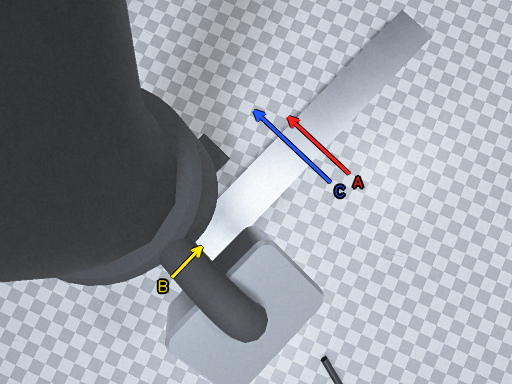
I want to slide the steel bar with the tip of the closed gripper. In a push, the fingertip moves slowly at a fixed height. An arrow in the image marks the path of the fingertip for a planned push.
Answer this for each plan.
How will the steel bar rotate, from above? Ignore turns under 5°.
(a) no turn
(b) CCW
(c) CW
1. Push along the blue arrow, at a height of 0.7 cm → c
